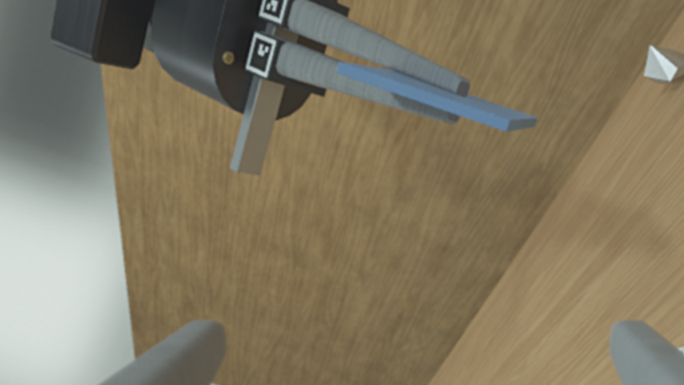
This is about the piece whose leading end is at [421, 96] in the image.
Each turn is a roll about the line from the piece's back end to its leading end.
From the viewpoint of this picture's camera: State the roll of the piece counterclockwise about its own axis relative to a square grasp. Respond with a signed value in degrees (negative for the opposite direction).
+2
